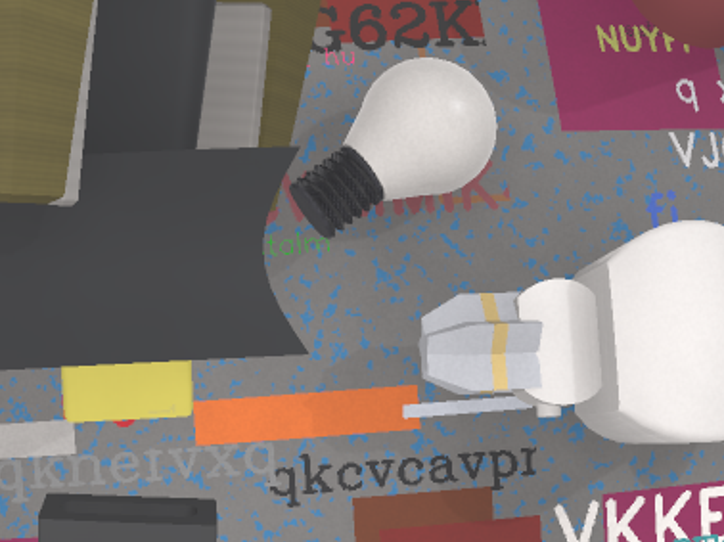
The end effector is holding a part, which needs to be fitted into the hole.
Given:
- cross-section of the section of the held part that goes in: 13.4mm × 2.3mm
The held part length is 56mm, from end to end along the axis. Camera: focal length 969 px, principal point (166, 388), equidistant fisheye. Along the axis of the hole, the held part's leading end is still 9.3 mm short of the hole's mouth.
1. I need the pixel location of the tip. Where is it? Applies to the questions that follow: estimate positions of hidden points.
(128, 417)
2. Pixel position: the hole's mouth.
(129, 508)
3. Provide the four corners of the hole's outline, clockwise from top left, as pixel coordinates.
(63, 500), (197, 505), (197, 517), (59, 512)
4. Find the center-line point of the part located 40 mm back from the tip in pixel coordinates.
(110, 33)
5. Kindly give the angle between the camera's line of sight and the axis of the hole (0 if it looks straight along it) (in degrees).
67°
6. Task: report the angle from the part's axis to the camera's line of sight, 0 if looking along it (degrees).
81°
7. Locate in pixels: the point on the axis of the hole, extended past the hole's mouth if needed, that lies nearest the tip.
(130, 424)
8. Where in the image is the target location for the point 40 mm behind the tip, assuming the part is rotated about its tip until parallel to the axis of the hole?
(137, 23)
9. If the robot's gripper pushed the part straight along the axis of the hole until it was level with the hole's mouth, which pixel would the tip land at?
(127, 500)
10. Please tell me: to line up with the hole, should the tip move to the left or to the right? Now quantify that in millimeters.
right, 0.2 mm
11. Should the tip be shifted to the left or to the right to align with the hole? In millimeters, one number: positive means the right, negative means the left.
0.2
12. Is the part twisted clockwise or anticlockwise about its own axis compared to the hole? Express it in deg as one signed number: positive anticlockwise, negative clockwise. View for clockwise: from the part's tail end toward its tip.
3
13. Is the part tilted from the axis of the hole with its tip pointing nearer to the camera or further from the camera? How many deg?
nearer, 8°
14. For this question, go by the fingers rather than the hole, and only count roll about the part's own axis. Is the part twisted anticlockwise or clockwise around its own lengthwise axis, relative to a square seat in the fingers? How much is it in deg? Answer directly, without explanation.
anticlockwise, 31°
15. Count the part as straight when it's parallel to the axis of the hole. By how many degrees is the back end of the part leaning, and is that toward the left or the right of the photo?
4°, toward the left.
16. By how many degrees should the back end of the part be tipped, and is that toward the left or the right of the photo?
4°, toward the right.
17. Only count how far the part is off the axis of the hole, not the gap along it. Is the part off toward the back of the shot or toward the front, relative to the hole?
Toward the back
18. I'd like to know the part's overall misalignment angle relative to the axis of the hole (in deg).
9°
